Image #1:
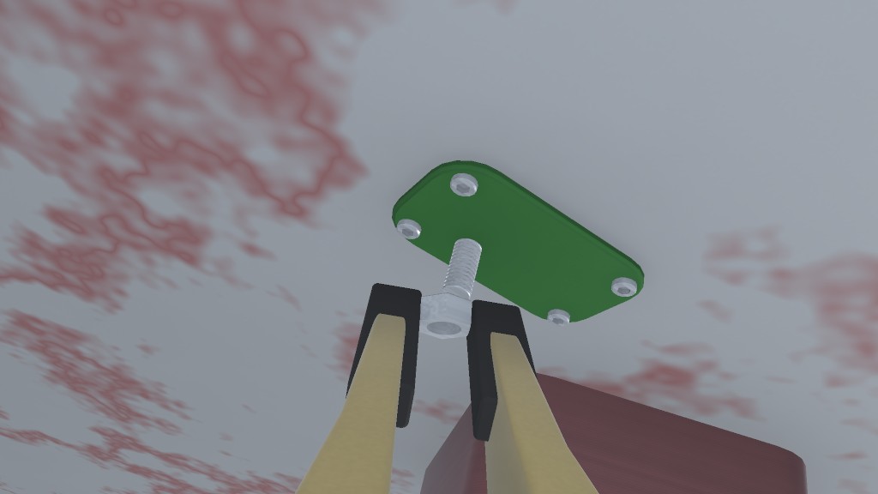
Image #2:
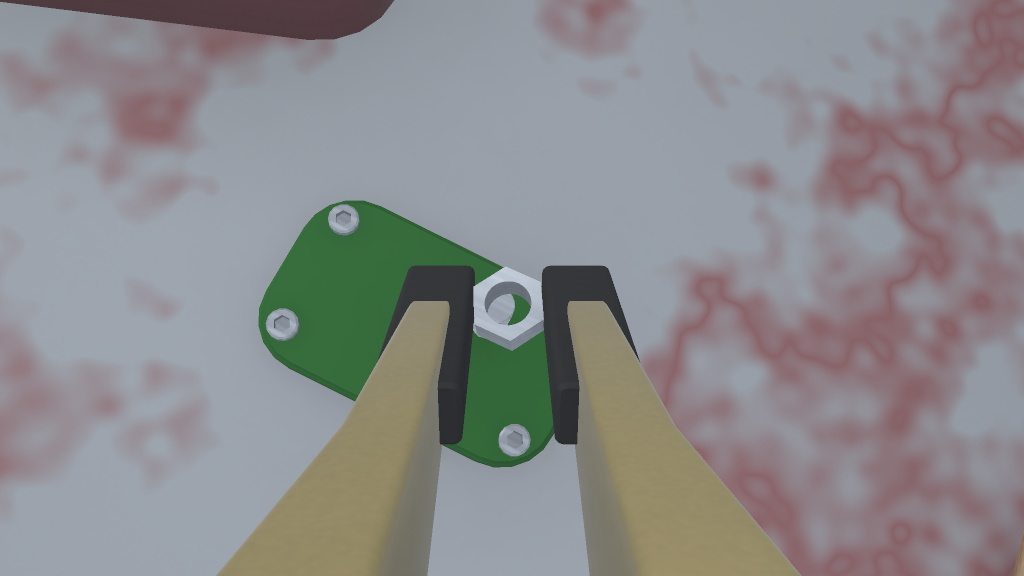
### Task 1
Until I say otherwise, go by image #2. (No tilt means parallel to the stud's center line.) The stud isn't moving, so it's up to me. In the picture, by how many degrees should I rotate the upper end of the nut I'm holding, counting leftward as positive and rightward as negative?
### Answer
-10°

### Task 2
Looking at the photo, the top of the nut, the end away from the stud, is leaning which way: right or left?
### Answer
left

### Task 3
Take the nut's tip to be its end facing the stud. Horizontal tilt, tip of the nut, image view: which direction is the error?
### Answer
Right

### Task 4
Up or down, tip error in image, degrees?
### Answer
Down 6°

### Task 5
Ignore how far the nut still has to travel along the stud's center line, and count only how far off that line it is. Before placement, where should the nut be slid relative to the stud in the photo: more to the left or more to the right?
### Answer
It should be slid more to the left.

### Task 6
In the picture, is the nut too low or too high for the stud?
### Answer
It's too low in the picture.

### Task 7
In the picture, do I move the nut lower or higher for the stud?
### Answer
Move it higher in the picture.
